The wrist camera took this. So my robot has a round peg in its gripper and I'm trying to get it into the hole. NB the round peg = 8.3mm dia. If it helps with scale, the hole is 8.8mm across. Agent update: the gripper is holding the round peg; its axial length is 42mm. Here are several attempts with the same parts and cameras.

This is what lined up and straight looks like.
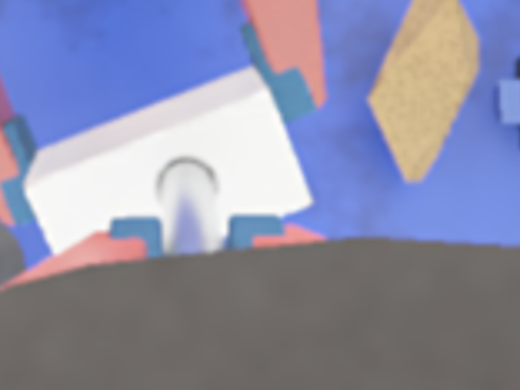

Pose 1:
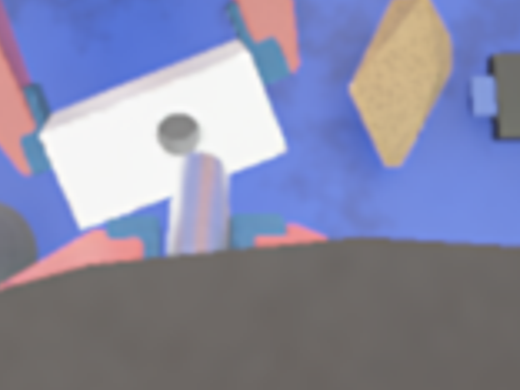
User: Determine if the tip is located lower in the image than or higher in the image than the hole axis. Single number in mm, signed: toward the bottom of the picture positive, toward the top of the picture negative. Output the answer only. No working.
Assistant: 0.7

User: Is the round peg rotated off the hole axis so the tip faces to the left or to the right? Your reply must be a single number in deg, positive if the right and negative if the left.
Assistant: 3

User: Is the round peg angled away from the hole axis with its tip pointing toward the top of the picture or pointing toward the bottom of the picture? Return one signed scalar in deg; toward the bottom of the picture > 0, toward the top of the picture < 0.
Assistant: -7

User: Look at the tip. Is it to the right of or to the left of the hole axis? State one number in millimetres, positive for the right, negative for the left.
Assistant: 2.9
